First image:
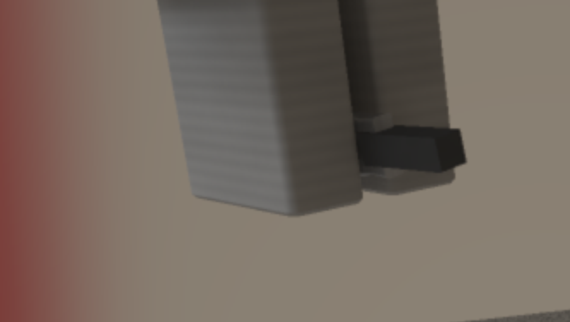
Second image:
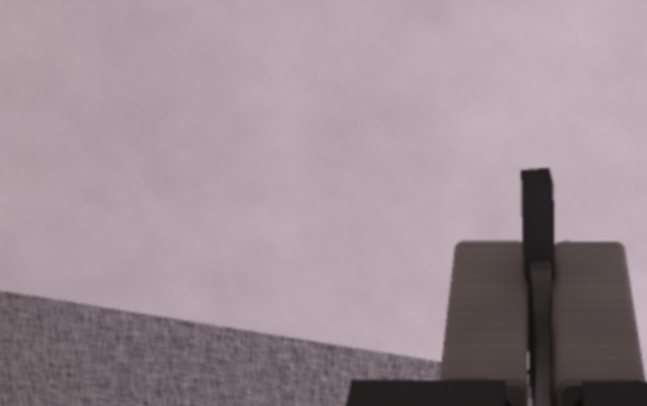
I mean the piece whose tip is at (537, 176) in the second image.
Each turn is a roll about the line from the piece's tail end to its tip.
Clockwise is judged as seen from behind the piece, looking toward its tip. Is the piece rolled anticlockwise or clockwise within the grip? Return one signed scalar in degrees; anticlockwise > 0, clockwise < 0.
-7.0

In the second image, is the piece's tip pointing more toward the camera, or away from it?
toward

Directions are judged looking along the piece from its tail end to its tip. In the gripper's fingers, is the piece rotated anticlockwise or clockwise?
clockwise
